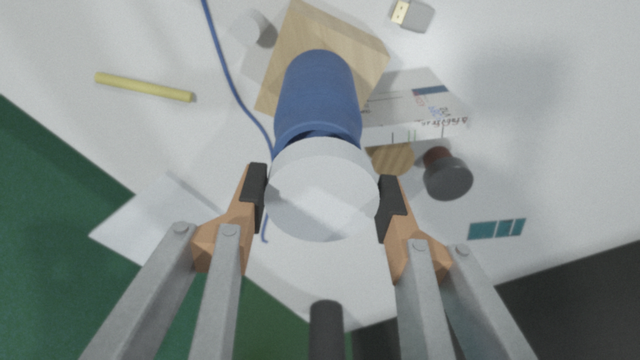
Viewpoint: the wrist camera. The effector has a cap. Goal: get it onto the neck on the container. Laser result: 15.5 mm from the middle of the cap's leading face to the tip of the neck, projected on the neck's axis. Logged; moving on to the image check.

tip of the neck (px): (317, 162)
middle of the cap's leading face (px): (321, 182)
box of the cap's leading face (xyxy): [268, 136, 374, 220]
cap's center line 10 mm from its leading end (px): (321, 197)
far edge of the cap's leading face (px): (321, 220)
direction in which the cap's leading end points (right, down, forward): [0.00, -0.61, 0.79]
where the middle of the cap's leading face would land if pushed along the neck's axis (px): (321, 163)
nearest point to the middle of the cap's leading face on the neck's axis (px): (317, 182)
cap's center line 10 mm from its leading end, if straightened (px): (321, 197)
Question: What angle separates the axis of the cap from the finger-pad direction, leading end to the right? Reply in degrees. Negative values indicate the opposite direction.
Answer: 0
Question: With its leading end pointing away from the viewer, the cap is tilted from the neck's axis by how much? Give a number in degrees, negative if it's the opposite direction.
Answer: 1
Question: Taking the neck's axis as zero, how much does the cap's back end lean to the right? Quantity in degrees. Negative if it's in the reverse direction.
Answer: 0
